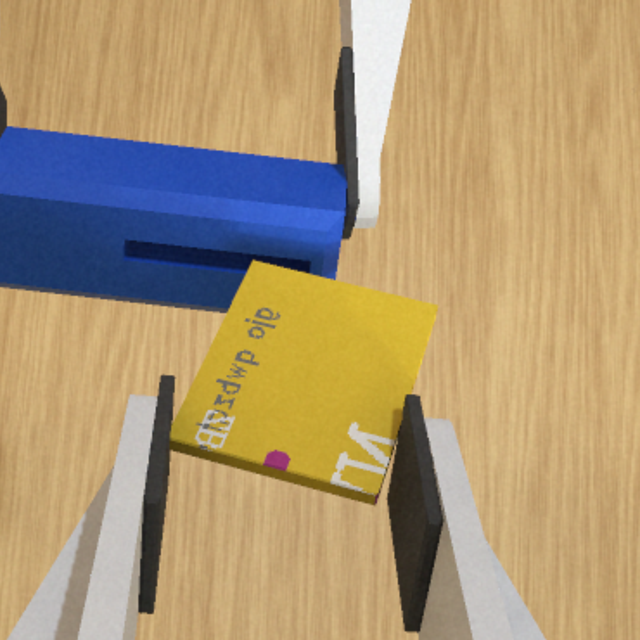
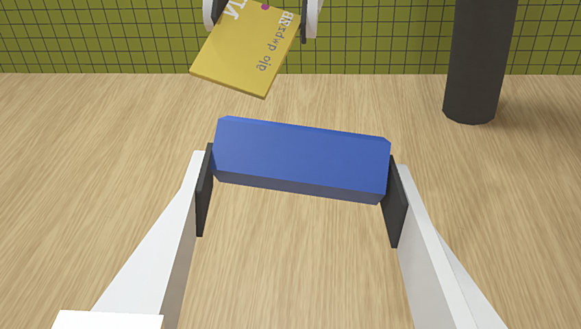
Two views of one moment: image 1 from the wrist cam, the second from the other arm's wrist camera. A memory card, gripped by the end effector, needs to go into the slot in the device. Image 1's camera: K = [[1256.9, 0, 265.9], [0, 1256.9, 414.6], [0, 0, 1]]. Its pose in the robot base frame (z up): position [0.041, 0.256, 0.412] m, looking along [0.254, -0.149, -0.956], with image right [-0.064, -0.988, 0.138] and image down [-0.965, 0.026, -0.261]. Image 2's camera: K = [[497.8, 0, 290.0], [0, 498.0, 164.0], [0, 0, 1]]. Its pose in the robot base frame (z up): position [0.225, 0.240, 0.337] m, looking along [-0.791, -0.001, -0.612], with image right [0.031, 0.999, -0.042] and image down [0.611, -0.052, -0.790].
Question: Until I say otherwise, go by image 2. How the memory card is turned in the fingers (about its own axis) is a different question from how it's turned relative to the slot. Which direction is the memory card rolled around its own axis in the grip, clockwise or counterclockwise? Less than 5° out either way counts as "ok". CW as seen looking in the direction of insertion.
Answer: ok
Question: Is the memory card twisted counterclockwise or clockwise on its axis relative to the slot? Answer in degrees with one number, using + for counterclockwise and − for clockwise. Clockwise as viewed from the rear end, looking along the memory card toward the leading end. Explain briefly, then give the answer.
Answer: Across its leading end, its midline runs from (189, 73) to (264, 98)
Matched to the slot, that would run from (189, 73) to (264, 98)
So it's rolled about 0°
Answer: 0
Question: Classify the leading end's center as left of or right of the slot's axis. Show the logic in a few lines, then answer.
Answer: Leading end at (226, 85), slot at (278, 128)
Gap along the axis ≈ 9.7 mm
Pushed straight in, it lands at (220, 116)
Its miss has a component of 59.6 px left
Scale that way ≈ 3.47 px/mm
Offset = 59.6 / 3.47 = 17.2 mm
Answer: Left
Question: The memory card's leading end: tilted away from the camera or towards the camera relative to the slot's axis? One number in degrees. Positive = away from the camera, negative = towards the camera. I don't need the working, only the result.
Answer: -9
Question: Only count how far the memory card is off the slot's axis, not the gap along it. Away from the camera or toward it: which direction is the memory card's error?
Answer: Toward the camera.
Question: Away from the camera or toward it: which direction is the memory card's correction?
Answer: Away from the camera.
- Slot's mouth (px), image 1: (217, 260)
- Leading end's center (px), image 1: (344, 287)
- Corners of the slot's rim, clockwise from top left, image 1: (124, 239), (311, 260), (308, 281), (123, 259)
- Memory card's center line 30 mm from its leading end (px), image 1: (275, 458)
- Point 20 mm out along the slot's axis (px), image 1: (199, 341)
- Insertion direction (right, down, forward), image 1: [0.07, -0.59, 0.81]
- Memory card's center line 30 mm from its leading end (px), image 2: (265, 11)
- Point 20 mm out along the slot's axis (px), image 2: (289, 66)
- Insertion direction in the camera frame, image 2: [-0.16, 0.96, -0.23]
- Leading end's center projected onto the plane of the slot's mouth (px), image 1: (345, 250)
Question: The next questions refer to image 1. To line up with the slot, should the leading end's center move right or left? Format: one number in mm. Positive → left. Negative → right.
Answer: 16.7
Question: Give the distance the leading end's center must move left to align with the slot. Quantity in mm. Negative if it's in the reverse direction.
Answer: 16.7
